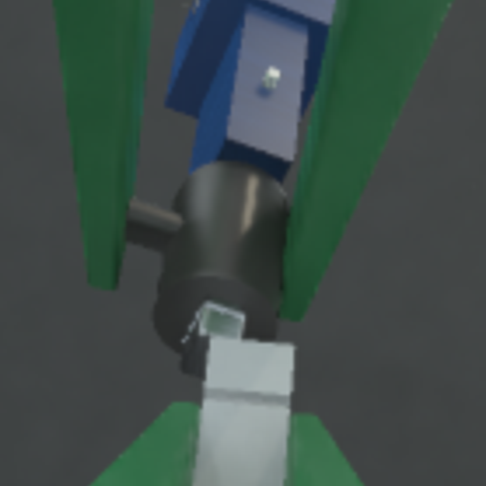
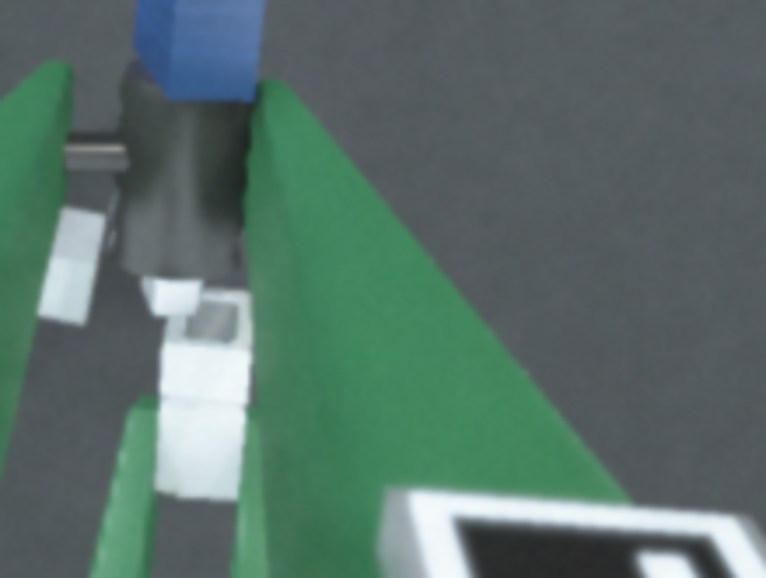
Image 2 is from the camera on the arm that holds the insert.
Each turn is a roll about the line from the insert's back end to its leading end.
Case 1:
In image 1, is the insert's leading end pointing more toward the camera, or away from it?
toward
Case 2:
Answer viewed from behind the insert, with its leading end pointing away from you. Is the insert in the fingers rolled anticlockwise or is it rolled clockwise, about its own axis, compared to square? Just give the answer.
anticlockwise
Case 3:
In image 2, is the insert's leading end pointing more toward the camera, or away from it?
away
